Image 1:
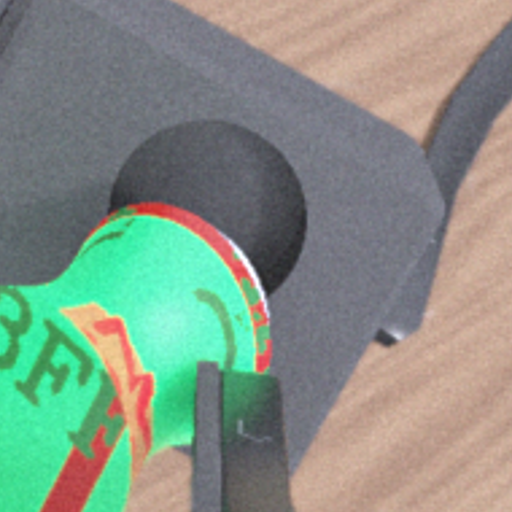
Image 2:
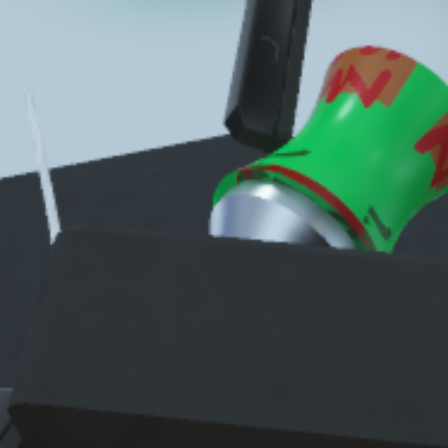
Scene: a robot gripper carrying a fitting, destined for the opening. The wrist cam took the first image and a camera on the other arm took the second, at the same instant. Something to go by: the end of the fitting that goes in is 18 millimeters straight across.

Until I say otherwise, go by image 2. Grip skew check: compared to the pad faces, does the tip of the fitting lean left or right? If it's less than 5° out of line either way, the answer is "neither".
left
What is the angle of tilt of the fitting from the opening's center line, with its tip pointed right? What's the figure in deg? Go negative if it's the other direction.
-27
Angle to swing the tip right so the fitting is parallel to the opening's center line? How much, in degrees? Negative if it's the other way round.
27
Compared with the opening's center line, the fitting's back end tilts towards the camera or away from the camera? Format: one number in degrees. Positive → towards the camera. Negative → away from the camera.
-10
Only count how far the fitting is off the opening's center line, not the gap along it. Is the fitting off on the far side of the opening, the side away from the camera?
Yes
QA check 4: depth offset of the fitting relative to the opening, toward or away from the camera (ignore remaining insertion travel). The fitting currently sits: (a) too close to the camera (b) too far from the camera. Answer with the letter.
b
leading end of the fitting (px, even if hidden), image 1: (199, 298)
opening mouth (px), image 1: (207, 218)
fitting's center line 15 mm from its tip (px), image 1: (109, 360)
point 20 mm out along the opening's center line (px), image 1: (205, 315)
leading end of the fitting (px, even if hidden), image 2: (261, 289)
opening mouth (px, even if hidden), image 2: (279, 298)
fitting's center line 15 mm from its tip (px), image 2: (340, 192)
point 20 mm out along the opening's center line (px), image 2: (305, 115)
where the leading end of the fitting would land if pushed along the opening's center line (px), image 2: (256, 321)
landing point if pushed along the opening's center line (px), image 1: (200, 283)
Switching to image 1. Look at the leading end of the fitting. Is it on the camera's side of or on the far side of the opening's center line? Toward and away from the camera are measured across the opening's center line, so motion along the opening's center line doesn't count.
far side
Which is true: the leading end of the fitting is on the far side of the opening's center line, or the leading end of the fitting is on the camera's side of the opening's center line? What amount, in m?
0.0063 m to the far side
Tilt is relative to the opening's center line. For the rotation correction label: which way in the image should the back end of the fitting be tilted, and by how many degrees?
Right, 29°
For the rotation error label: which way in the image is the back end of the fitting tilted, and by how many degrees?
Left, 29°
